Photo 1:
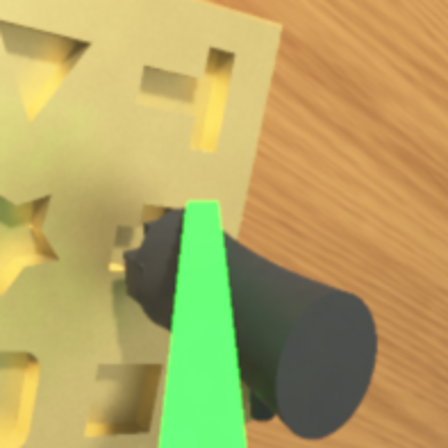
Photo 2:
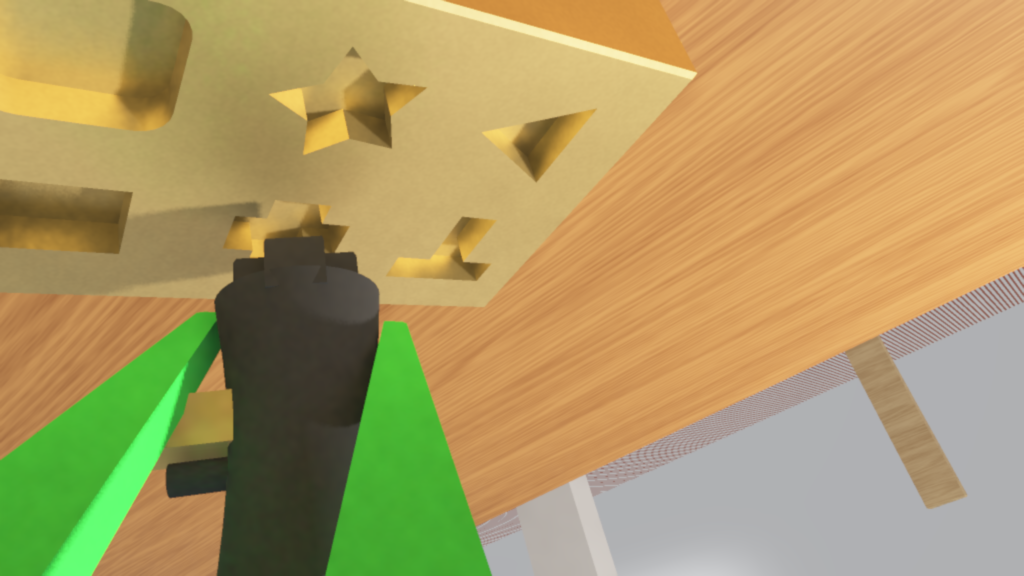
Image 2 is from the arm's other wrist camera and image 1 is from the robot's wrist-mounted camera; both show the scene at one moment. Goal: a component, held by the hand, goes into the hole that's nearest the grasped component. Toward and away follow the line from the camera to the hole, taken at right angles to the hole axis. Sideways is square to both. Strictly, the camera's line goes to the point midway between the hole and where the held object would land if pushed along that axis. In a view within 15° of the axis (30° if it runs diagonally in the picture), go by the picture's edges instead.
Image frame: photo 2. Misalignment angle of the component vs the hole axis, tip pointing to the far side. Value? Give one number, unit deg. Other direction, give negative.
2
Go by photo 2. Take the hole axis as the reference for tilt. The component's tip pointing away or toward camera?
away
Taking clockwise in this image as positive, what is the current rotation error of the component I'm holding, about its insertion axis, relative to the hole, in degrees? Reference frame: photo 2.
-20°
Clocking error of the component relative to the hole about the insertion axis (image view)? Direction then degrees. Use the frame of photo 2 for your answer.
CCW 20 deg
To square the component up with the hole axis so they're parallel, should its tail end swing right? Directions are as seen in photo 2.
yes
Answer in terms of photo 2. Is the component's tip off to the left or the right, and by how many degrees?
The right, 4°
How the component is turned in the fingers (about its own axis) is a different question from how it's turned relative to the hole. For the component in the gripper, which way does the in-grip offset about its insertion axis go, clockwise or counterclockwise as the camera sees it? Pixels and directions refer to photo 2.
clockwise
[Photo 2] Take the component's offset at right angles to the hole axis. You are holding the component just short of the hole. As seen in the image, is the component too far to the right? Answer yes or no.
Yes
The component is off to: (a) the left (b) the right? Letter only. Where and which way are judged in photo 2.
b
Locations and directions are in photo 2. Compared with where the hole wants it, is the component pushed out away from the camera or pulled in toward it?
Pulled in
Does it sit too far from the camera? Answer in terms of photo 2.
No.
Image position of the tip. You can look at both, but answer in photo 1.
[164, 260]
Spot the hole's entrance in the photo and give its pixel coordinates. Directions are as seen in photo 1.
[153, 251]
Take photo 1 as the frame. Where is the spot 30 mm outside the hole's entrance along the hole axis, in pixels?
[238, 290]
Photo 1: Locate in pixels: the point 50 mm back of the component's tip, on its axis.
[326, 366]
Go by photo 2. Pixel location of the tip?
[297, 269]
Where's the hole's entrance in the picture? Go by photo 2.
[287, 237]
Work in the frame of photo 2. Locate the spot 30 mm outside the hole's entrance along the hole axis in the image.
[312, 398]
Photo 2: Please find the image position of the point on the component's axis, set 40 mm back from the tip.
[312, 512]
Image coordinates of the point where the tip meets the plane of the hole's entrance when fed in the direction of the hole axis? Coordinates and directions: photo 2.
[291, 229]
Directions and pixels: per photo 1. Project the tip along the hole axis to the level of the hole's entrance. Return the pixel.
[144, 250]
